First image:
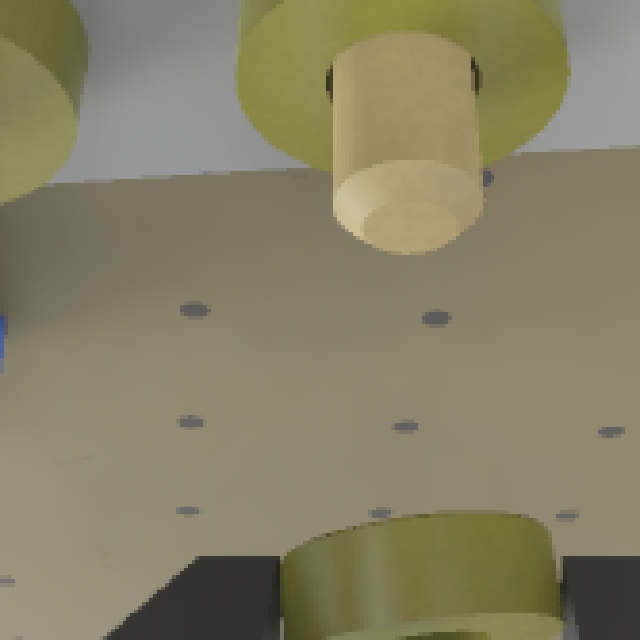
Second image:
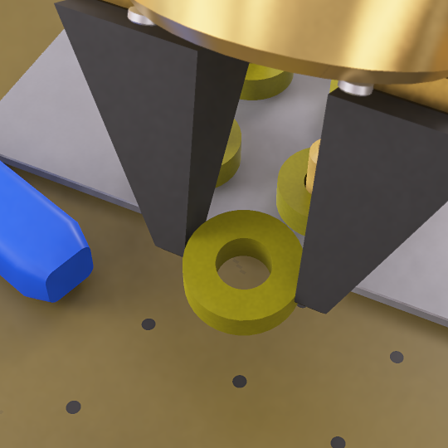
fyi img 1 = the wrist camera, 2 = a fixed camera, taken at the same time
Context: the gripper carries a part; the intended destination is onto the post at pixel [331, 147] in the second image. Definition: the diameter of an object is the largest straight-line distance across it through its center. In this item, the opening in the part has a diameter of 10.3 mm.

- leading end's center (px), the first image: [415, 549]
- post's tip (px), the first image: [409, 228]
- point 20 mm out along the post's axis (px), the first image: [424, 565]
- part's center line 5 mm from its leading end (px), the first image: [422, 615]
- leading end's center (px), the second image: [243, 280]
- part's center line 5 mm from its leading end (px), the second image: [243, 268]
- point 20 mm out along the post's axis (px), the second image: [340, 78]
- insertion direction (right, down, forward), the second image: [-0.05, 0.64, 0.77]
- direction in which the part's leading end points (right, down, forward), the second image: [-0.05, 0.50, 0.86]
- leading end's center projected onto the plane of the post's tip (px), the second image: [243, 290]
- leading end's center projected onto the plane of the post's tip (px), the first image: [413, 509]

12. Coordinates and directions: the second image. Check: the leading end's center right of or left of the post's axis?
left

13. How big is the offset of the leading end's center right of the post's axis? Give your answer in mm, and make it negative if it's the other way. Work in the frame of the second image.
-15

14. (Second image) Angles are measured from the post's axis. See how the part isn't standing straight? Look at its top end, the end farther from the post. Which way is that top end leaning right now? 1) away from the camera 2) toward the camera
2

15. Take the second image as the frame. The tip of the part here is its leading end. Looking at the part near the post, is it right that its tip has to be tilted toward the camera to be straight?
Yes

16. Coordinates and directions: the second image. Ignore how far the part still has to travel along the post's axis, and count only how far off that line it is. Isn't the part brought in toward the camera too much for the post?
Yes

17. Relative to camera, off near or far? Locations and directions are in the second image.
Near

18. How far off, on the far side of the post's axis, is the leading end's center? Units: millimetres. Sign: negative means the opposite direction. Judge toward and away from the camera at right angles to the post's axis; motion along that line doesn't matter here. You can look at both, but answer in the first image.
+41

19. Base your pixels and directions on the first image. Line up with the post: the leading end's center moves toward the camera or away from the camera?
toward
